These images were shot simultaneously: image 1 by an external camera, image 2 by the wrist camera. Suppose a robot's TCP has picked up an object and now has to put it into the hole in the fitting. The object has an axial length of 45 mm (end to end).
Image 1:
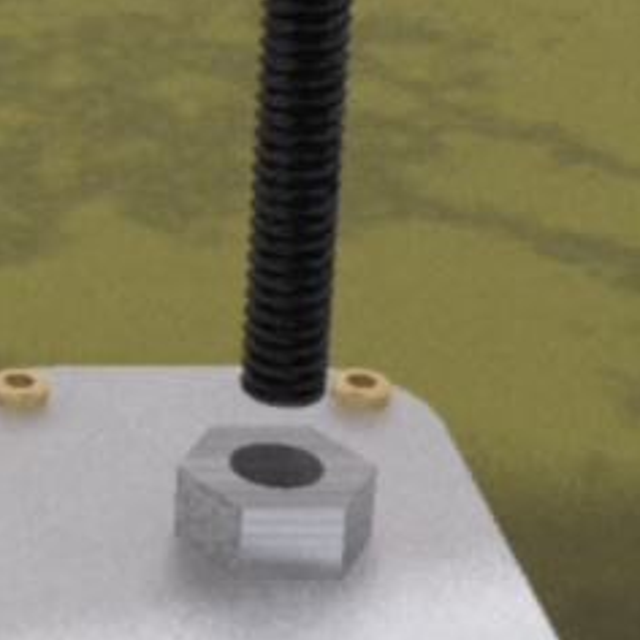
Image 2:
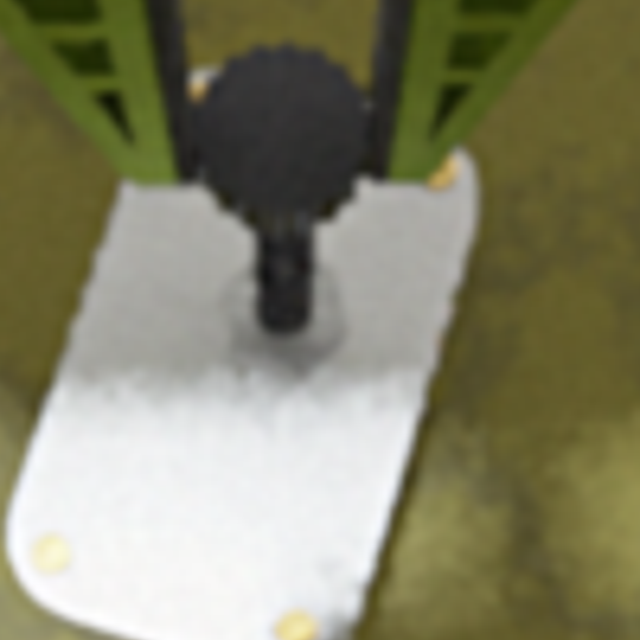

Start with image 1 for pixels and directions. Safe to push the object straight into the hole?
Yes. It's lined up and straight, so slide it straight in.
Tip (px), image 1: [282, 390]
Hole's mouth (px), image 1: [276, 465]
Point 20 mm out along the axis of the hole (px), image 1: [292, 205]
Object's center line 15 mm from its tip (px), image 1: [295, 192]
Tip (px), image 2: [284, 290]
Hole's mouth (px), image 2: [283, 307]
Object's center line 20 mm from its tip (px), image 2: [283, 228]
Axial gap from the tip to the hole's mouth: 6 mm
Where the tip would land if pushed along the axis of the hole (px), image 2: [285, 306]
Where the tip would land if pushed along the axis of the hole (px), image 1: [278, 464]
